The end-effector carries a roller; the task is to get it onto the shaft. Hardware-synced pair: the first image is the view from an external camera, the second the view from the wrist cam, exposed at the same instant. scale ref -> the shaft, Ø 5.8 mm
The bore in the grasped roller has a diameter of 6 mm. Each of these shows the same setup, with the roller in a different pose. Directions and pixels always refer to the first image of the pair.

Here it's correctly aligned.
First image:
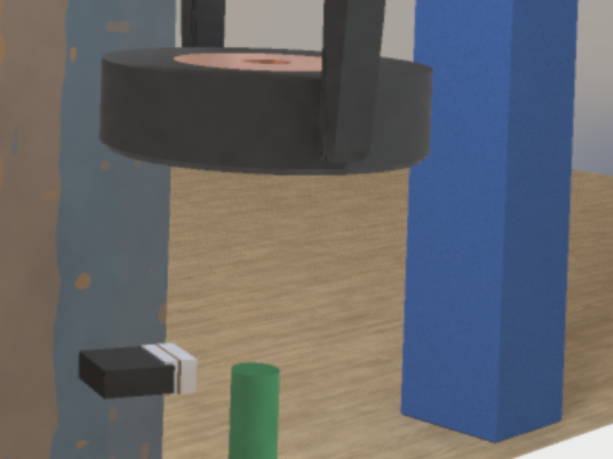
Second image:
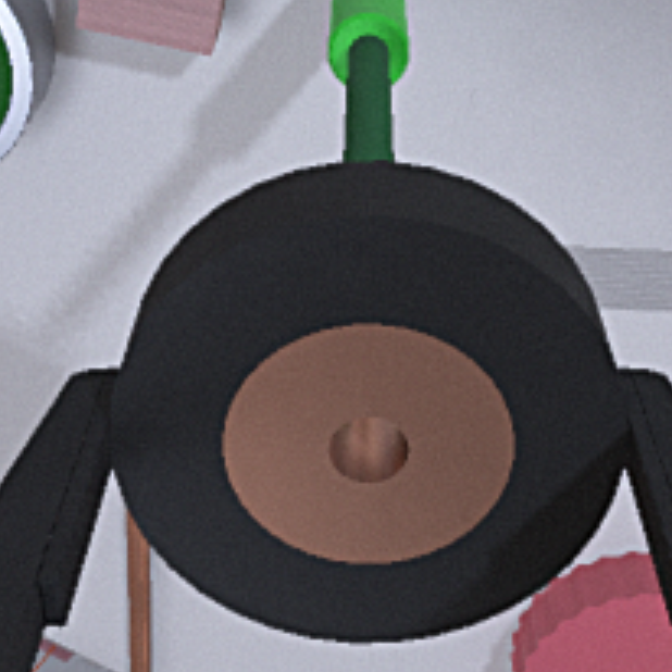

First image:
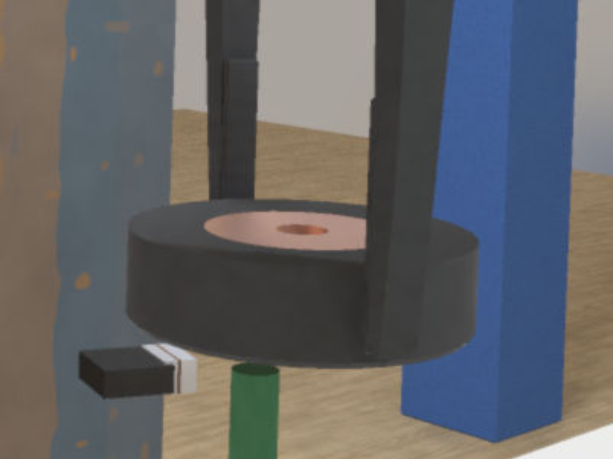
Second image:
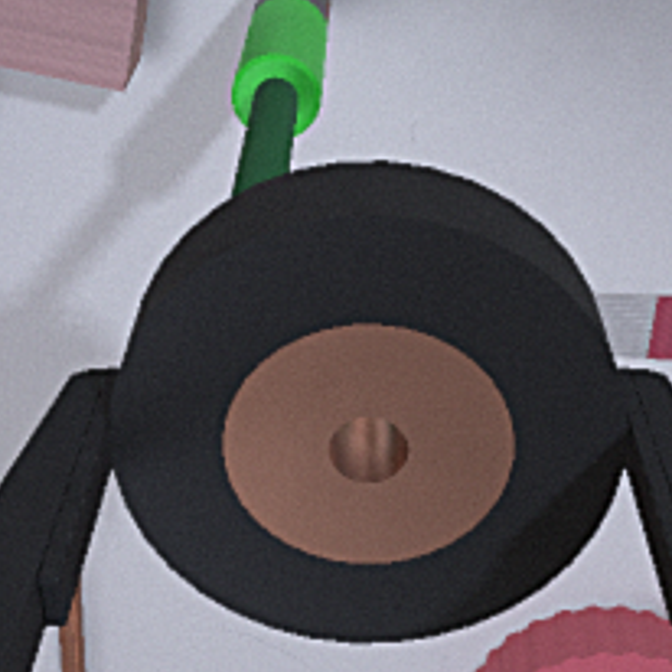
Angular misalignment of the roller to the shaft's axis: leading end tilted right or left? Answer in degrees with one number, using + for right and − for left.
0
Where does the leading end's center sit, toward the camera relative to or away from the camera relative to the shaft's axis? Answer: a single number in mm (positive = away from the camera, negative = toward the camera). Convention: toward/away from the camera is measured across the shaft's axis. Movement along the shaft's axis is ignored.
-10.8
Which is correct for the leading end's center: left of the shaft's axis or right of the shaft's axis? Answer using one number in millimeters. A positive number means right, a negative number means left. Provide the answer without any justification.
4.7
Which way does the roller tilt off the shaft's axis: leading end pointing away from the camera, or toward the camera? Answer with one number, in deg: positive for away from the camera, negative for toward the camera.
0
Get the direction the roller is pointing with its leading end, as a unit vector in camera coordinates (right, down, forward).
[-0.03, 1.00, 0.03]

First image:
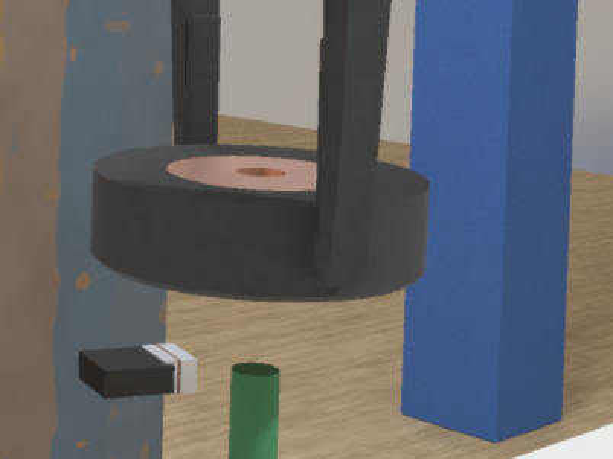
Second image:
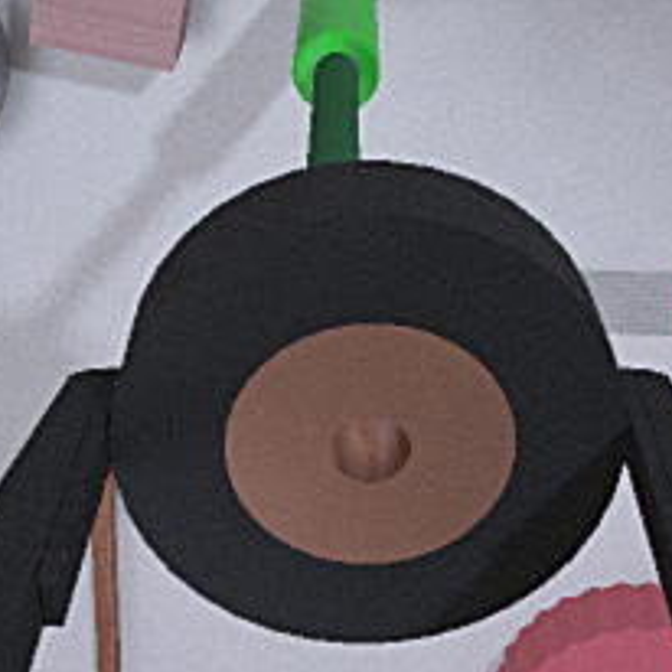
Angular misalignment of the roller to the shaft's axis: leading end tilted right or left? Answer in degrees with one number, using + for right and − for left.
-1
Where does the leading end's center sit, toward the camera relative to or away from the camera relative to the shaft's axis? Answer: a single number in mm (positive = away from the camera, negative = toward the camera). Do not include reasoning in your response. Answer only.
-3.6
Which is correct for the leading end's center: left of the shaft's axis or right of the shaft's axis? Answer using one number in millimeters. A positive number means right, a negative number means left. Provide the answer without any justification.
-0.3
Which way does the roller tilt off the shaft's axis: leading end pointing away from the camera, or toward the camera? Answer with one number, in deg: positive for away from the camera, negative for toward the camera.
1
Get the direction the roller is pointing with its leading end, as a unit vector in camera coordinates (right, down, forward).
[-0.04, 1.00, 0.05]
